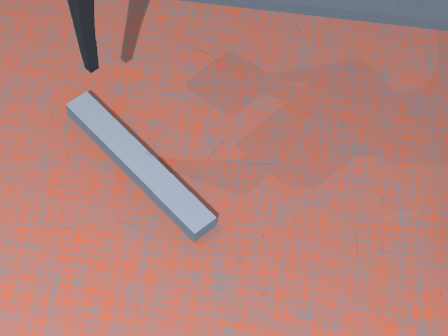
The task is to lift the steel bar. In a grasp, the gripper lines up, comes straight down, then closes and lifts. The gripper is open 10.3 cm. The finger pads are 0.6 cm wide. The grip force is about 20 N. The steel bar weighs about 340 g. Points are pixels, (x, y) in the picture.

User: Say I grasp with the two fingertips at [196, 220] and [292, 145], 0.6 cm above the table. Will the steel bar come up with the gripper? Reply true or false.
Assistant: false
